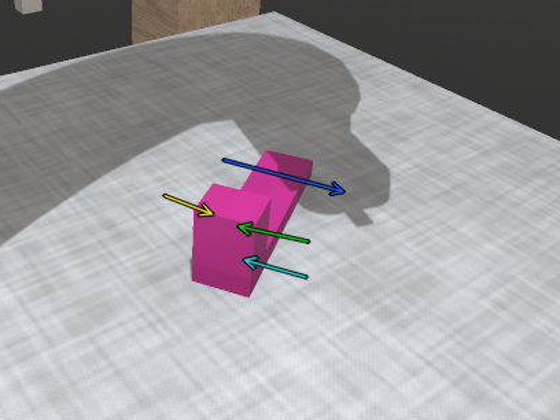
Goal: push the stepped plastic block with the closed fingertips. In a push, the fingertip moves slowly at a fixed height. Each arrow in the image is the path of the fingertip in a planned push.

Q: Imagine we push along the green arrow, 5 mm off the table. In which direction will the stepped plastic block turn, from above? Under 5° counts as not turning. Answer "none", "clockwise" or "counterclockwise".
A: counterclockwise
